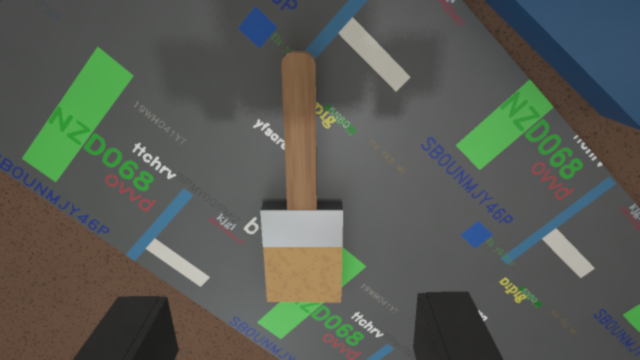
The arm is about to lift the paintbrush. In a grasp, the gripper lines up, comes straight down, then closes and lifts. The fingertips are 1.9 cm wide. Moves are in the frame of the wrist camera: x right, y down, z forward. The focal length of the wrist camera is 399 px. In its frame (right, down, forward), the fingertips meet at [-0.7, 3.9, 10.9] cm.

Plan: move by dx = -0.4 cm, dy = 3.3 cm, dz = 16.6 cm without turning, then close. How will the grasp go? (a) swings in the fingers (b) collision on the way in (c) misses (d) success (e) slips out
d

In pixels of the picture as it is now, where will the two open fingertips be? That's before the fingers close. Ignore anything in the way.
[256, 284] and [352, 283]
